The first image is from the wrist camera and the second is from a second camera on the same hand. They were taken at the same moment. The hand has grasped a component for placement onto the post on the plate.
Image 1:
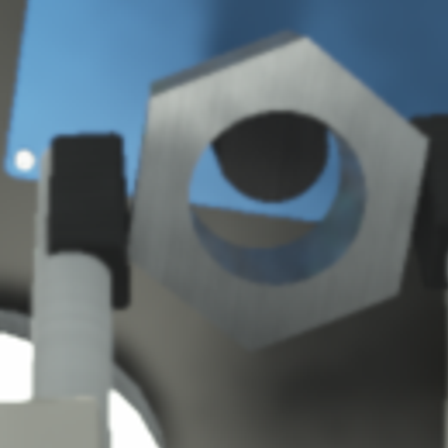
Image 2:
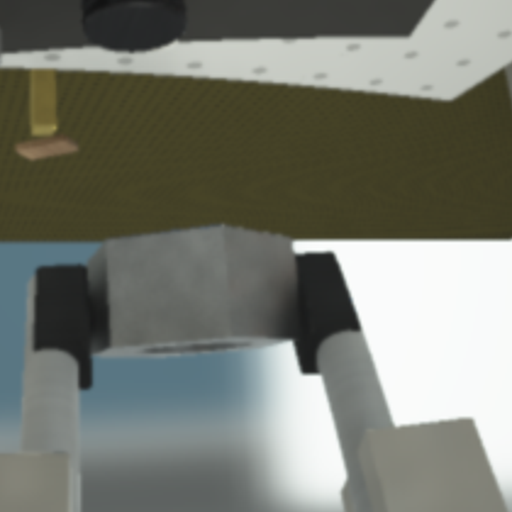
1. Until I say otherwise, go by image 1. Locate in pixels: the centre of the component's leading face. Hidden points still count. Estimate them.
(262, 172)

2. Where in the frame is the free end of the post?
(273, 147)

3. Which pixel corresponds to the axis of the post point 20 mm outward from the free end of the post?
(287, 165)

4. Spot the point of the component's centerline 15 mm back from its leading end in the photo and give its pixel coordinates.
(273, 191)

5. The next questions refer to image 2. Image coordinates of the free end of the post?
(135, 31)

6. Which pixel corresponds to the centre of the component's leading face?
(186, 250)

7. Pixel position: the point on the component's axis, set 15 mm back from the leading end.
(191, 322)

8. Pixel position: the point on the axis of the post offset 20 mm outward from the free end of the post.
(142, 114)

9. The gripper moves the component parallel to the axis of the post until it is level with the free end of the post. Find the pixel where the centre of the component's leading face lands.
(168, 39)

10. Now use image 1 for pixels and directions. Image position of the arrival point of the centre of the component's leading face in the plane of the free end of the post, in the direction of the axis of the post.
(235, 127)

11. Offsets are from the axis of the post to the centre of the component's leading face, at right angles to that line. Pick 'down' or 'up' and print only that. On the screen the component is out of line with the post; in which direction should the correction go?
down

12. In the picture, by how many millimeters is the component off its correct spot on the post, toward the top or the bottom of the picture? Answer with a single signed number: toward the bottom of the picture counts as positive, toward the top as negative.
-4.1 mm

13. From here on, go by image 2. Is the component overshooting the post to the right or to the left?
right

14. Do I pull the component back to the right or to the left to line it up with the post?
left
